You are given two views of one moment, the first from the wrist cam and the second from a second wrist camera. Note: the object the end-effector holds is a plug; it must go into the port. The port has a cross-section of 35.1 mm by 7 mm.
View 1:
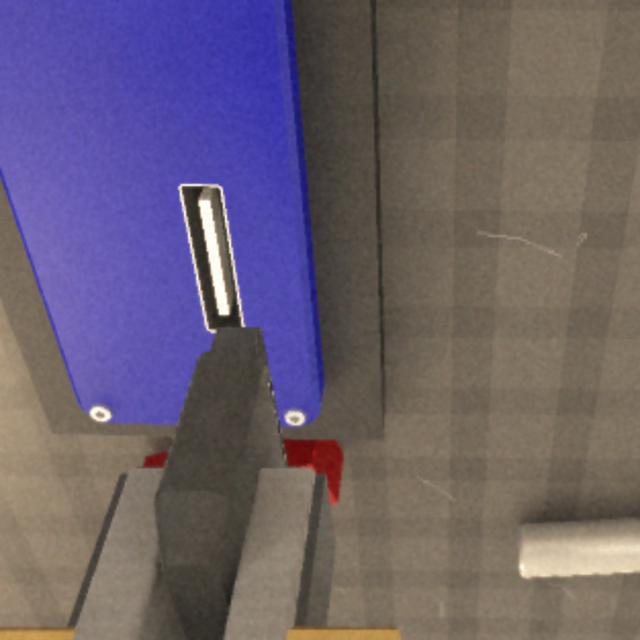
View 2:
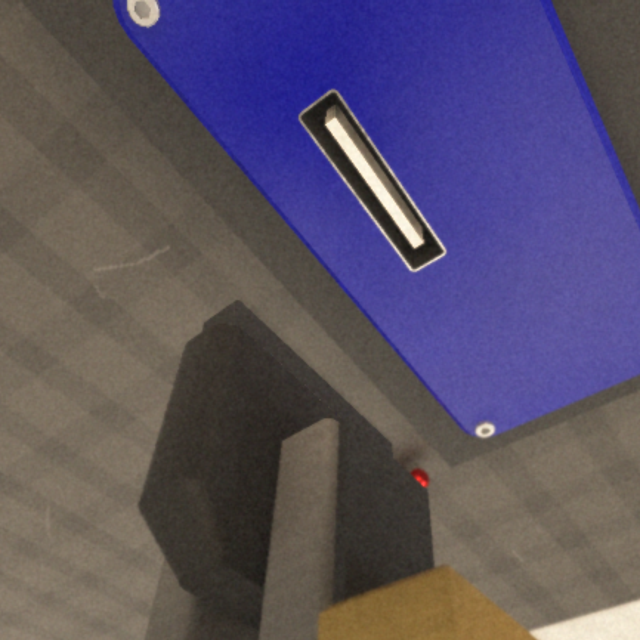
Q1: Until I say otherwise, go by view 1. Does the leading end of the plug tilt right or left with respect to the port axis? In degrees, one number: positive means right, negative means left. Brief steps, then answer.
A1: Leading end at (256, 408)
30 mm back along its center line: (218, 578)
If it were straight, that would be at (218, 578)
The difference has a component of 0.0 px right
At about 7.73 px/mm, that's 0.0 / 7.73 = 0.0 mm
Its back end leans asin(0.0 / 30) = 0° that way
Answer: 0

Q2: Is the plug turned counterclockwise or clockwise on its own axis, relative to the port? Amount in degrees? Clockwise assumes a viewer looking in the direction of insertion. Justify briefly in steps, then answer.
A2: Across its leading end, its midline runs from (235, 408) to (277, 408)
Matched to the port, that would run from (235, 407) to (277, 408)
So it's rolled about 2° counterclockwise
Answer: 2° counterclockwise

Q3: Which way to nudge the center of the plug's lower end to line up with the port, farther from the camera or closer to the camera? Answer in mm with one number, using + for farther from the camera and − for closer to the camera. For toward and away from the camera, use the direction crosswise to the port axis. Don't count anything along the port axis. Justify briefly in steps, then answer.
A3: View 1: leading end at (256, 408), port at (213, 263)
View 2: leading end at (306, 388), port at (377, 189)
Let g be the gap along the axis, d the offset away from view 1's camera, and s the offset to the right in view 1
s ≈ 13.3 mm
In view 1 it looks 19.7 mm out along the axis: 0.65 g + 0.76 d - 0.04 s = 19.7
In view 2 it looks 26.6 mm out along the axis: 0.45 g - 0.87 d + 0.22 s = 26.6
Solving: g = 39.2 mm, d = -6.9 mm
Answer: 6.9

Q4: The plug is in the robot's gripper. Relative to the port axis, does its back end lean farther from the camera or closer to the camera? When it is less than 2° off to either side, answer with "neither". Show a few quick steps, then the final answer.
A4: Leading end at (256, 408)
30 mm back along its center line: (218, 578)
If it were straight, that would be at (218, 578)
The difference has a component of 0.0 px closer to the camera
At about 4.24 px/mm, that's 0.0 / 4.24 = 0.0 mm
Its back end leans asin(0.0 / 30) = 0° that way
Answer: neither
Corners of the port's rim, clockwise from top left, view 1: (180, 185), (219, 186), (243, 331), (208, 330)
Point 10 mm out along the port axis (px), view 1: (202, 297)
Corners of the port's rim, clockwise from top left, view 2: (299, 116), (334, 90), (445, 252), (413, 270)
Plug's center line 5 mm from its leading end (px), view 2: (304, 412)
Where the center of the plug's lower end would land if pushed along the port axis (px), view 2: (319, 244)
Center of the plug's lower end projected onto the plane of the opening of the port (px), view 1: (290, 254)
